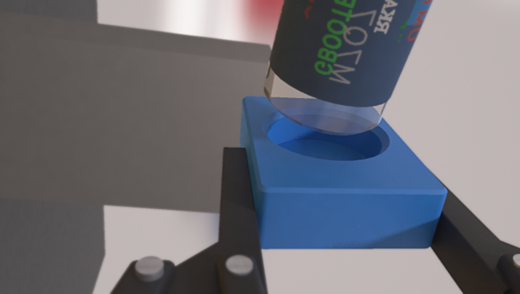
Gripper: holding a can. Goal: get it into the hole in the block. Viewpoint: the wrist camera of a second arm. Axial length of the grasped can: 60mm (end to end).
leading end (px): (320, 105)
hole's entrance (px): (324, 130)
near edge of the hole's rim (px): (321, 155)
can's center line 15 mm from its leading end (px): (338, 51)
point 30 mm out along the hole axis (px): (342, 20)
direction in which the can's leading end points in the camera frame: [-0.21, 0.80, 0.56]
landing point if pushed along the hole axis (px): (315, 138)
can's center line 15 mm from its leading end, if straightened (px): (328, 47)
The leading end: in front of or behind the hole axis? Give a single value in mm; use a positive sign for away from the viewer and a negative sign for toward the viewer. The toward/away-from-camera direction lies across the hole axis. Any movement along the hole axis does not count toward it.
-6.4
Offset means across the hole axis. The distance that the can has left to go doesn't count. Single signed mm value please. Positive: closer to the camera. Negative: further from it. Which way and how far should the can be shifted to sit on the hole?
-6.4
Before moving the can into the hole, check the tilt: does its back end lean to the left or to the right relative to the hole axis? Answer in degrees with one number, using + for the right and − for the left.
9.1
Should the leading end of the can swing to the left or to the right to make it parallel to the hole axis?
right
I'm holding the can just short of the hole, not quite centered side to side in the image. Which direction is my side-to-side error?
Leftward.
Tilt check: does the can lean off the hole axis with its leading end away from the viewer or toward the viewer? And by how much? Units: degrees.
6.6 degrees away
